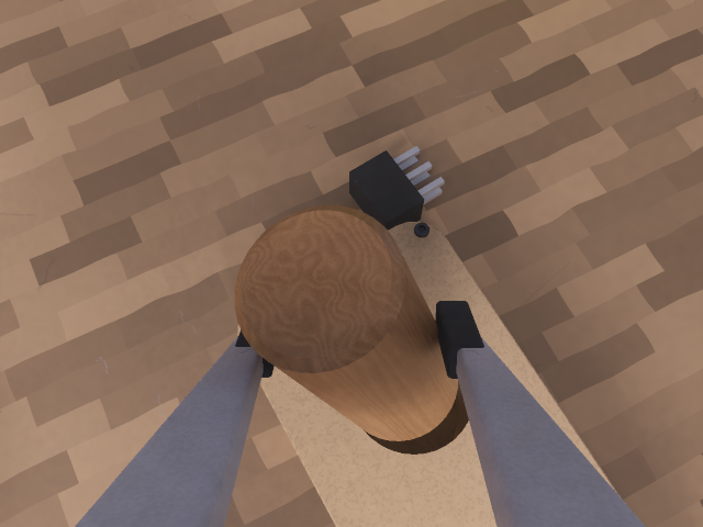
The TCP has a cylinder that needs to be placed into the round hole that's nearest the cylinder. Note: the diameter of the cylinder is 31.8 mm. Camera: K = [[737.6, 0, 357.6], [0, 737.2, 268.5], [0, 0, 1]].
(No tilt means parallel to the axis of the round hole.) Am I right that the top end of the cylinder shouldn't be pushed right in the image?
No

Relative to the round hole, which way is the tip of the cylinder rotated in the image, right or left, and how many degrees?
Right, 14 degrees

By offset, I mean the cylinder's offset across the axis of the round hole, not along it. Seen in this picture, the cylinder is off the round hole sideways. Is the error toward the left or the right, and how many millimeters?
Toward the left, 4.1 mm

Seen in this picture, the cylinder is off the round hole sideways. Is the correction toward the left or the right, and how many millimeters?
Toward the right, 4.1 mm

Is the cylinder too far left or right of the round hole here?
left
